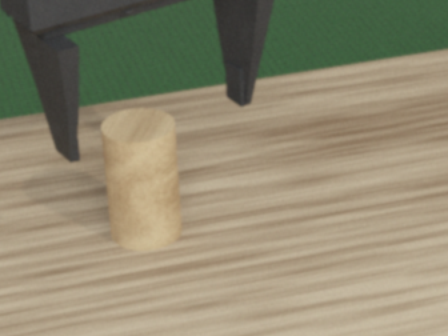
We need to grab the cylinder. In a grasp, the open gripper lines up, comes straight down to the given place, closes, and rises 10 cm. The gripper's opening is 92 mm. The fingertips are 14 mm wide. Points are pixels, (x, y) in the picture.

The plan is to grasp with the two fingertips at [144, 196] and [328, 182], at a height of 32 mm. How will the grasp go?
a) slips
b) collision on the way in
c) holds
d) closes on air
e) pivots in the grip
b
